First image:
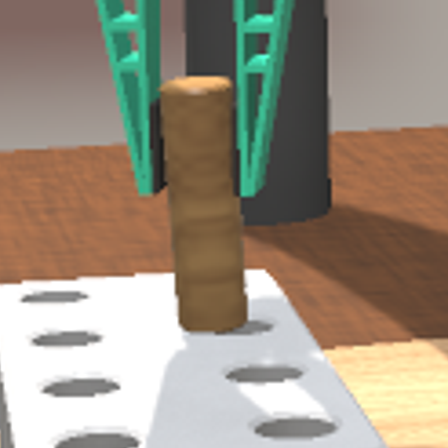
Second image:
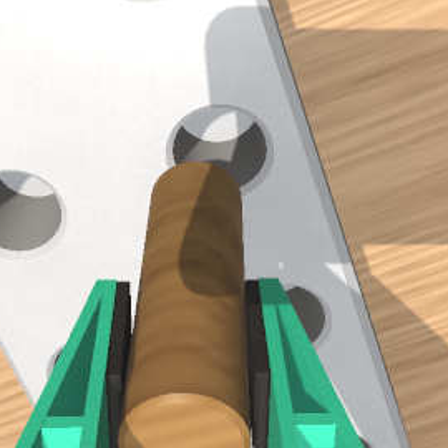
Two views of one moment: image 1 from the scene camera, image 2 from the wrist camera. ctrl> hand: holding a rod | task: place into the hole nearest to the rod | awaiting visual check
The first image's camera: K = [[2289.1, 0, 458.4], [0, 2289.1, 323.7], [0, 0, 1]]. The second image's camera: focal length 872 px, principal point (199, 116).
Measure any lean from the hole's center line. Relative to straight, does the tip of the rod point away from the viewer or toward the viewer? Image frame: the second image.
toward
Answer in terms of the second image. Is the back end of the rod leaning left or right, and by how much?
Left, 1.8°
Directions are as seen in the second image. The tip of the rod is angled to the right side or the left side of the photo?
It is angled to the right side.
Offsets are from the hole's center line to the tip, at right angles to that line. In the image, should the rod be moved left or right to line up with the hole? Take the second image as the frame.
Right
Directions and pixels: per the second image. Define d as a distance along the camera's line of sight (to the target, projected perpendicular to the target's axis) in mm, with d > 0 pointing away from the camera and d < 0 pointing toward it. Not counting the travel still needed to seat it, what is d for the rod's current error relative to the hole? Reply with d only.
8
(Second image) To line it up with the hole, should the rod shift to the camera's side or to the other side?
the camera's side
